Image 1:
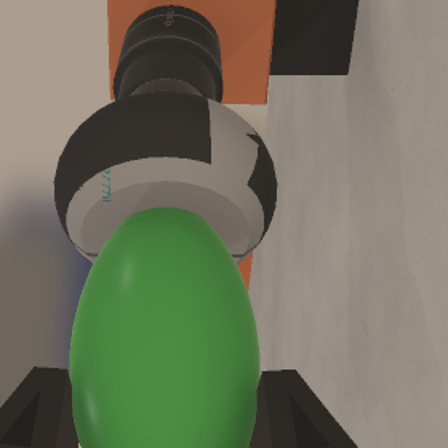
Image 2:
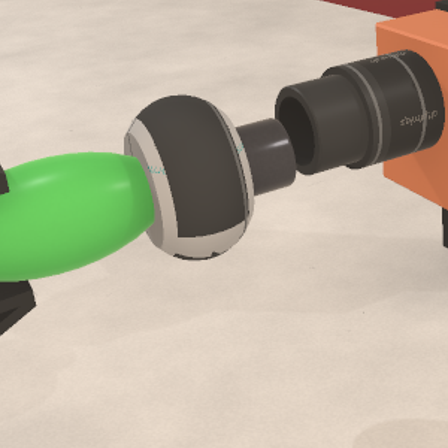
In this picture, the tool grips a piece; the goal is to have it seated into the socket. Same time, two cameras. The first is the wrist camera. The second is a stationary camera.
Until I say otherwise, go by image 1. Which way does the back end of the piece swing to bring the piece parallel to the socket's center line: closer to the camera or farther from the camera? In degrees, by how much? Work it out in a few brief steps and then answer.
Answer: If it were straight, the piece would be seen about 32° from end-on
It's seen about 38° from end-on
Its back end leans 38 - 32 = 6° farther from the camera, so its tip points closer to the camera
=> closer, 6°
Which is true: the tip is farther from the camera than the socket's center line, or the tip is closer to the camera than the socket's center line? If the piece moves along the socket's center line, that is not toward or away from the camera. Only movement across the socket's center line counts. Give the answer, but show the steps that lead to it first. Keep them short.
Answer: Image 1: tip at [166, 110], socket at [165, 121]
Image 2: tip at [281, 151], socket at [296, 131]
Let g be the gap along the axis, d the offset away from image 1's camera, and s the offset to the right in image 1
s ≈ 0.0 mm
In image 1 it looks -2.3 mm out along the axis: 0.55 g + 0.84 d = -2.3
In image 2 it looks 4.6 mm out along the axis: 0.9 g + 0.4 d + 0.2 s = 4.6
Solving: g = 8.9 mm, d = -8.6 mm
=> closer
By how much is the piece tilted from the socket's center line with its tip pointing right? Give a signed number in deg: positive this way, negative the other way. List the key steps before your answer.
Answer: Tip at [166, 110]
50 mm back along its center line: [164, 318]
If it were straight, that would be at [149, 298]
The difference has a component of 17.4 px right
At about 7.16 px/mm, that's 17.4 / 7.16 = 2.4 mm
Its back end leans asin(2.4 / 50) = 3° that way, so its tip points left
=> -3
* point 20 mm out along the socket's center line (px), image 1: [160, 176]
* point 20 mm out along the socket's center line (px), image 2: [224, 150]
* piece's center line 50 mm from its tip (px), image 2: [76, 208]
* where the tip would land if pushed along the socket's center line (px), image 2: [313, 142]
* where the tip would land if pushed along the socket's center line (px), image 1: [168, 88]
